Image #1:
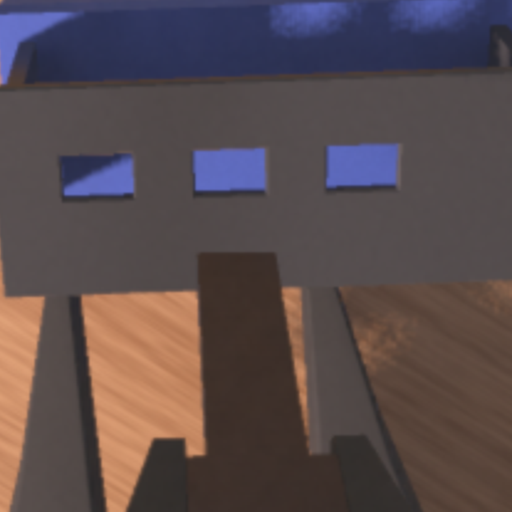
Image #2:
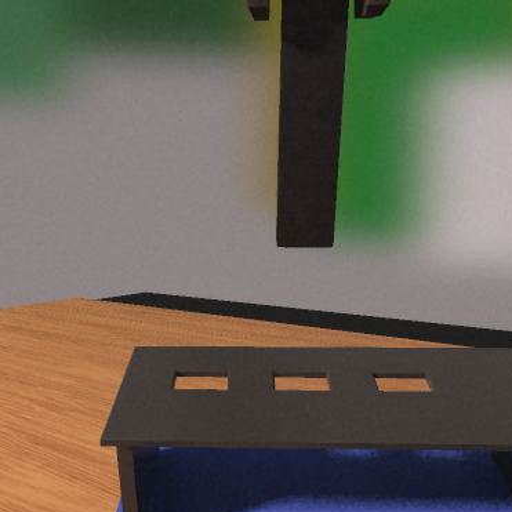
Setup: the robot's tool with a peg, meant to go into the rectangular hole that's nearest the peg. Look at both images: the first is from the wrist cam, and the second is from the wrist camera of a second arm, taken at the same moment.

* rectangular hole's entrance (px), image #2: [301, 379]
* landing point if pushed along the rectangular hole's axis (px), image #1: [225, 169]
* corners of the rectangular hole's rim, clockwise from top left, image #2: [274, 370], [326, 371], [330, 389], [275, 389]
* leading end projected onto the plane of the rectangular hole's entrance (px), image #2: [297, 377]
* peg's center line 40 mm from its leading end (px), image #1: [258, 492]
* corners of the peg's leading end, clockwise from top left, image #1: [200, 253], [272, 252], [271, 293], [200, 294]
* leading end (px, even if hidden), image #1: [236, 273]
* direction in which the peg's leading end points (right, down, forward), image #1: [-0.01, -0.35, 0.94]
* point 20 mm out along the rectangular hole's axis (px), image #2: [305, 291]
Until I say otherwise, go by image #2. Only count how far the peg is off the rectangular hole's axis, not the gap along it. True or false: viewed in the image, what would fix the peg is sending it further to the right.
True
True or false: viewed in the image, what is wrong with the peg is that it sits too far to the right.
False
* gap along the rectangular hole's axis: 30 mm
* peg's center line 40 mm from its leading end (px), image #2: [313, 9]
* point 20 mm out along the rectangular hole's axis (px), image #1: [237, 239]
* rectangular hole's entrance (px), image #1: [230, 173]
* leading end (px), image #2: [303, 242]
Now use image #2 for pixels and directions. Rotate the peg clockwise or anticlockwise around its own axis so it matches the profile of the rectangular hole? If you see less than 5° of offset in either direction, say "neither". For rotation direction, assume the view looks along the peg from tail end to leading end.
neither
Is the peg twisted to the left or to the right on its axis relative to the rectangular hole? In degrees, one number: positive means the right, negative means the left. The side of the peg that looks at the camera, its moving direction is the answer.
-1
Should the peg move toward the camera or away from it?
toward
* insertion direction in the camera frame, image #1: [-0.01, -0.35, 0.94]
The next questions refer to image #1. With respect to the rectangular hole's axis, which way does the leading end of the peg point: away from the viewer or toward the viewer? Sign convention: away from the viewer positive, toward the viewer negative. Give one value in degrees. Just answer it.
0
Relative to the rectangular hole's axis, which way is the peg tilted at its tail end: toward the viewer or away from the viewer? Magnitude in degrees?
0°
